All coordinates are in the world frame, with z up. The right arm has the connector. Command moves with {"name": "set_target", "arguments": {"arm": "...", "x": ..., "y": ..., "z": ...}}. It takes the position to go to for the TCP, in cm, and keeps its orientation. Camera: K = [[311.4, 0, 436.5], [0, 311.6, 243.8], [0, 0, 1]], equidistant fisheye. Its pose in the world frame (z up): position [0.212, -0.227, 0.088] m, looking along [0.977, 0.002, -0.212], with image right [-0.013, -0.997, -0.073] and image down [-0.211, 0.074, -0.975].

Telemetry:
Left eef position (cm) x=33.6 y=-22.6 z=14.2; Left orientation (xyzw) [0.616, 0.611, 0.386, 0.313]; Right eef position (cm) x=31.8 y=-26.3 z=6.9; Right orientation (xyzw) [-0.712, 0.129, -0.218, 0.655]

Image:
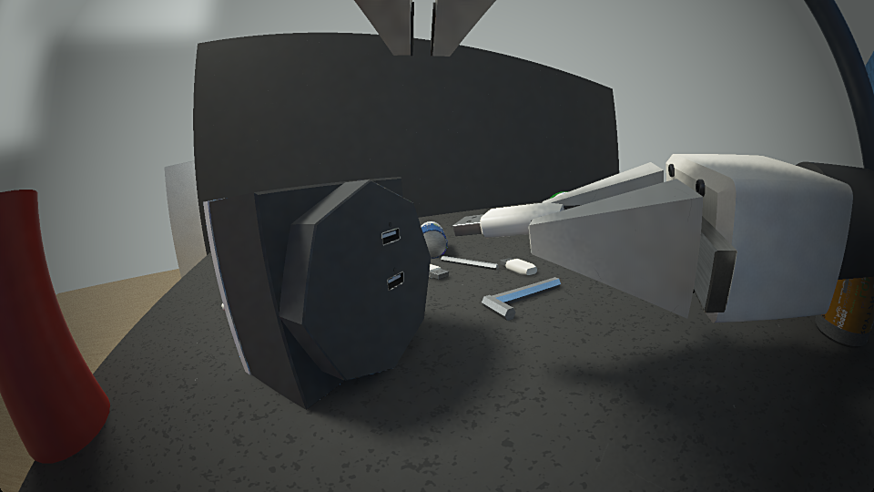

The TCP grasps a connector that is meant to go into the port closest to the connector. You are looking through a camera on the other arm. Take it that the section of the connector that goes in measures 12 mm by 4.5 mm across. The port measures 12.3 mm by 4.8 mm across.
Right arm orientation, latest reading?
[-0.712, 0.129, -0.218, 0.655]

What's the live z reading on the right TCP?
6.9 cm

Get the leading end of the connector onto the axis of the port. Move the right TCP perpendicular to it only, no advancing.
{"name": "set_target", "arguments": {"arm": "right", "x": 31.5, "y": -26.1, "z": 6.5}}
